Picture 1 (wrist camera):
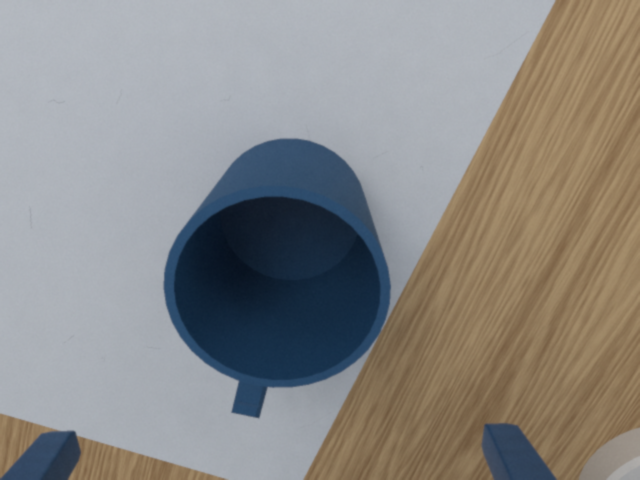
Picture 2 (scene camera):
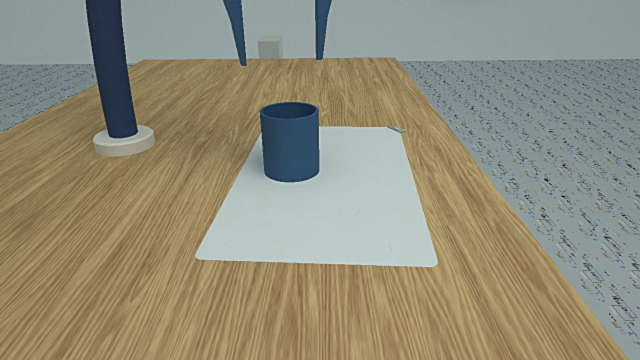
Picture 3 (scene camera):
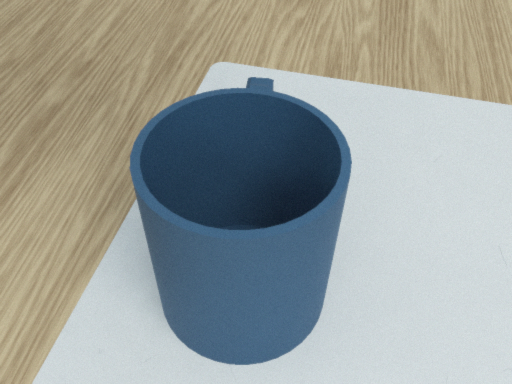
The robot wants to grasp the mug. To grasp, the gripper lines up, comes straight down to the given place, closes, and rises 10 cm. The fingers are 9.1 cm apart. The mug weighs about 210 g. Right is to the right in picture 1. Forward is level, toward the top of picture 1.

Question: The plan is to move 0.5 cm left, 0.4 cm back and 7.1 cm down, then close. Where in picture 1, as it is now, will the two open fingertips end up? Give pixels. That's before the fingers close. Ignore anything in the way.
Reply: (155, 303) and (404, 298)

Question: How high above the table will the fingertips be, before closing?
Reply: 7.7 cm

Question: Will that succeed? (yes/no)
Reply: yes
